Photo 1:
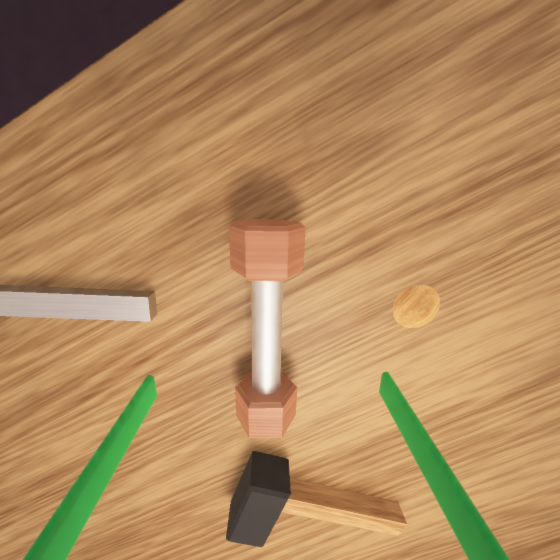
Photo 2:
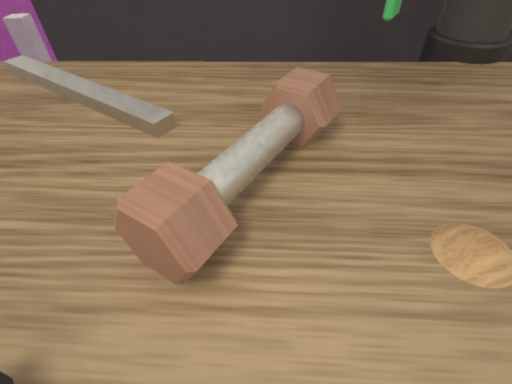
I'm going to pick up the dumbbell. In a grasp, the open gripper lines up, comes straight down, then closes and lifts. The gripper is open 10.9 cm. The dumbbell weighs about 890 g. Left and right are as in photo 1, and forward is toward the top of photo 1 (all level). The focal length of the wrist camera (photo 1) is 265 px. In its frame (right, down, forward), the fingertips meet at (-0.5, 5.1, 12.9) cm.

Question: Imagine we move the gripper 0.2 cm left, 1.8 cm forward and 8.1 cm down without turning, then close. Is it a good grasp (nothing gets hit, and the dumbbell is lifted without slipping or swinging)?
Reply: No.

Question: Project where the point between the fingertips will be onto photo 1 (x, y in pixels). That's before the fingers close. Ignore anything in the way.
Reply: (267, 290)

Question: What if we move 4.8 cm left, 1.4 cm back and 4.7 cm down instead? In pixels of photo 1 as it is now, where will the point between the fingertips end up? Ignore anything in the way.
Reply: (199, 353)

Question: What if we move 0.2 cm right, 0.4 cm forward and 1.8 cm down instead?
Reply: (272, 354)
